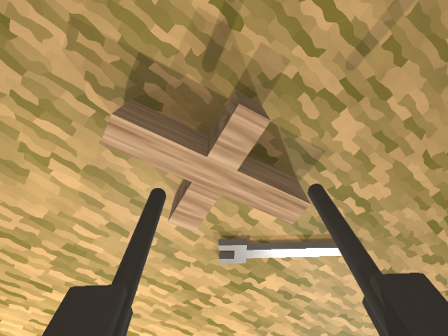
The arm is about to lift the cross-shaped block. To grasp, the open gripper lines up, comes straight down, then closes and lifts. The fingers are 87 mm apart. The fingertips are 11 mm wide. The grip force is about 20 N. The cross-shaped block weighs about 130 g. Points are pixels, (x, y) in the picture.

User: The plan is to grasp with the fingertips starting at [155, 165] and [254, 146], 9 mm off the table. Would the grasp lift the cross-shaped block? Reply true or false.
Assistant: true
